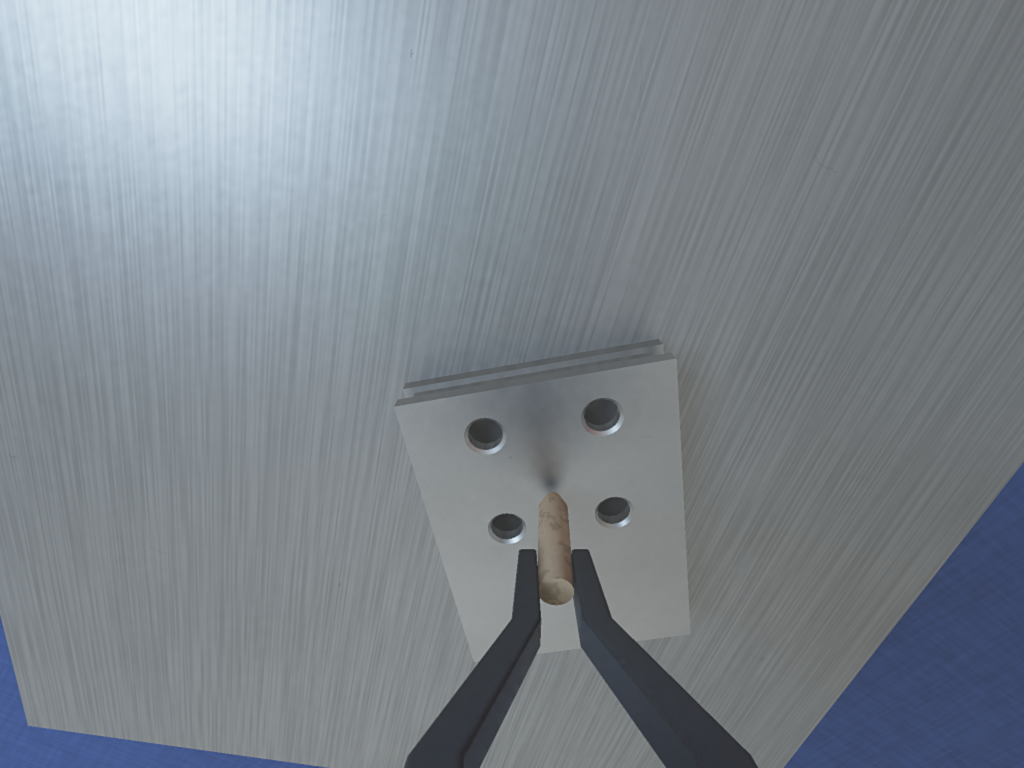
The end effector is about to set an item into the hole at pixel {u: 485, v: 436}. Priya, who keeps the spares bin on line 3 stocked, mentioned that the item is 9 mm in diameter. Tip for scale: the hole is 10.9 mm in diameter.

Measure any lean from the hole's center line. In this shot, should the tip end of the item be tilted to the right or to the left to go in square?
It should be tilted to the left.

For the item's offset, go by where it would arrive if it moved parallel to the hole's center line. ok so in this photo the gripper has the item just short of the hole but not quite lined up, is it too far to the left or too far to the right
too far to the right

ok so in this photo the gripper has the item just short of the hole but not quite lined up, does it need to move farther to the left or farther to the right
farther to the left

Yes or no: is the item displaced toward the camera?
No
